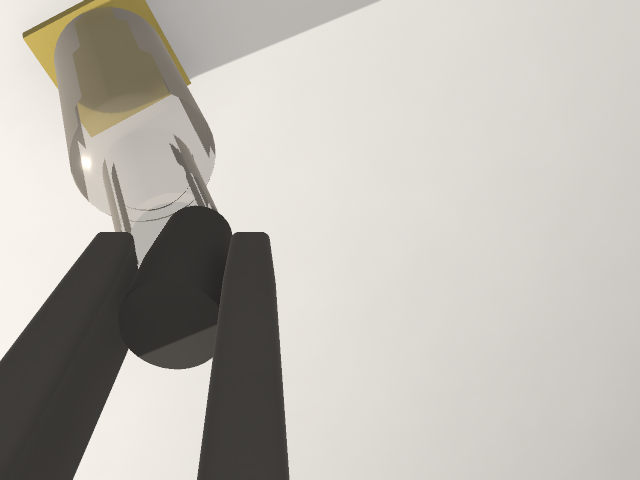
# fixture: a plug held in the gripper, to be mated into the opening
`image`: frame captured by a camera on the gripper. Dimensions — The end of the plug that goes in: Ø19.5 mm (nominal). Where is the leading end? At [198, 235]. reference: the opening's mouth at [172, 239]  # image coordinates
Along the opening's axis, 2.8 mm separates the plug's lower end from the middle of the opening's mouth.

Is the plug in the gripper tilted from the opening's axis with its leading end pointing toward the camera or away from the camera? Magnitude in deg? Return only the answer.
away, 8°
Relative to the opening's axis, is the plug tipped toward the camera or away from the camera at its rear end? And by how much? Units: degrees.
toward, 8°
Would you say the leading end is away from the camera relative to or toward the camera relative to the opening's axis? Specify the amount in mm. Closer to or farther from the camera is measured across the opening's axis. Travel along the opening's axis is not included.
toward, 0.4 mm
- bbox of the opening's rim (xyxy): [129, 202, 214, 275]
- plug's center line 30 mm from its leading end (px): [177, 309]
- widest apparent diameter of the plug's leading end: 68 px
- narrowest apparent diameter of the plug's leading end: 57 px
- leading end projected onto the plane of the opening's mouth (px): [196, 229]
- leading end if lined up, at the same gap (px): [174, 245]
